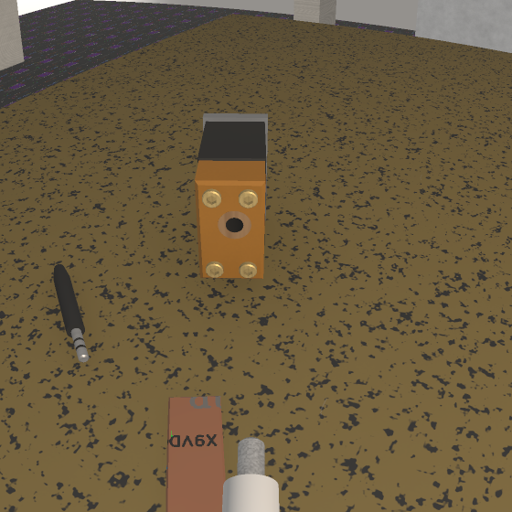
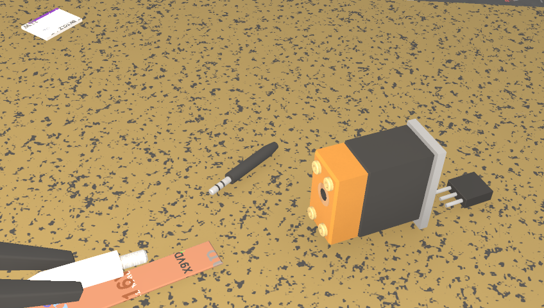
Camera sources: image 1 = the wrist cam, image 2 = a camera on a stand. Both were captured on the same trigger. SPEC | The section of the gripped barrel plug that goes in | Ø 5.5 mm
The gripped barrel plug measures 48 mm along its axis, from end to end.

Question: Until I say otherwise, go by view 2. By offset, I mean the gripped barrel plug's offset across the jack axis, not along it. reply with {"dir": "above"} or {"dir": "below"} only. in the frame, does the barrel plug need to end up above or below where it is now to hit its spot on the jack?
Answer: {"dir": "above"}
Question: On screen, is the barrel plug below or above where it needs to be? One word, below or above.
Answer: below
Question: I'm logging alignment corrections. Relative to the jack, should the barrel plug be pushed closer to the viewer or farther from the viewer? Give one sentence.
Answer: It should be pushed farther from the viewer.
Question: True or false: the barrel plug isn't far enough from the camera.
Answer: True
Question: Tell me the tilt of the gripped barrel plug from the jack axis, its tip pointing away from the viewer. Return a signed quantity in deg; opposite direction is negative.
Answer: 0
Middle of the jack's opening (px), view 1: (234, 225)
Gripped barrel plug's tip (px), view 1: (251, 441)
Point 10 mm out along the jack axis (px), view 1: (233, 242)
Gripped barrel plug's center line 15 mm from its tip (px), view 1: (250, 503)
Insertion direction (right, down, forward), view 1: [0.00, -0.45, 0.89]
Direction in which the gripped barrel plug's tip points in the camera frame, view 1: [0.00, -0.46, 0.89]
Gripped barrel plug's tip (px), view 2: (146, 255)
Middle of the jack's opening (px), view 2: (323, 194)
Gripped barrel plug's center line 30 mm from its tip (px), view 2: (72, 277)
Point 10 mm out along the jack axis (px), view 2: (303, 200)
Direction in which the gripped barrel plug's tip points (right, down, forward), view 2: [0.91, -0.24, 0.33]
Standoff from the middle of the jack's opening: 84 mm
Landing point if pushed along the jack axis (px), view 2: (329, 202)
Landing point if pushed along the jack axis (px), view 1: (252, 223)
